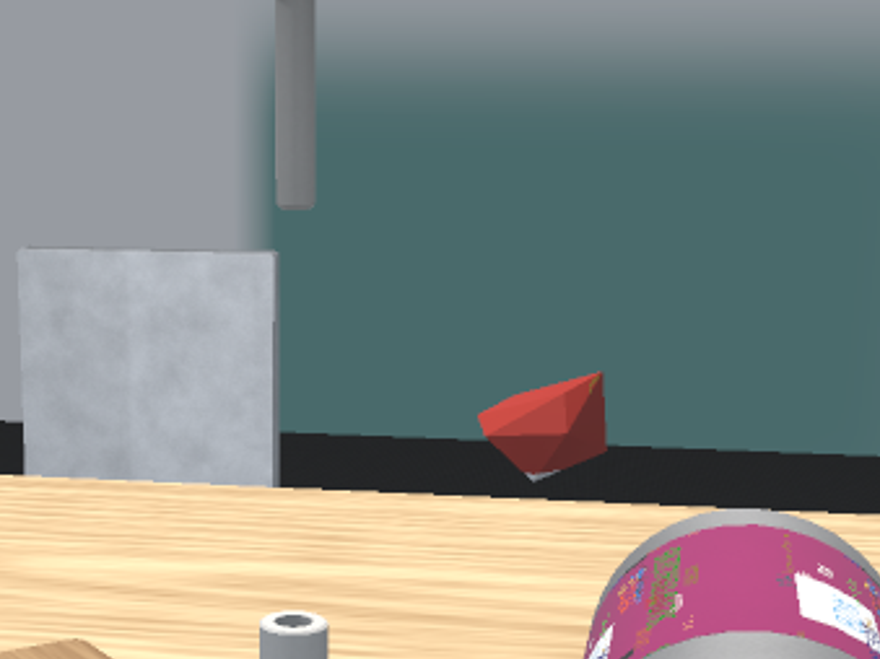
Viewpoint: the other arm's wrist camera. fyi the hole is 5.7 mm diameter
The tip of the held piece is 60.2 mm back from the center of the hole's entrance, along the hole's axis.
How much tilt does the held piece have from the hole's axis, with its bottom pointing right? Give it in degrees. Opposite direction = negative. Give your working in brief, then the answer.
Bottom at [295, 208]
20 mm back along its center line: [295, 60]
If it were straight, that would be at [296, 60]
The difference has a component of 1.0 px left
At about 7.37 px/mm, that's 1.0 / 7.37 = 0.1 mm
Its back end leans asin(0.1 / 20) = 0° that way
Final answer: 0
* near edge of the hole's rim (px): [293, 627]
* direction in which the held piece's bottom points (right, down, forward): [0.00, 0.97, 0.24]
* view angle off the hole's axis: 71°
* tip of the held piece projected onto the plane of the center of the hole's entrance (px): [294, 621]
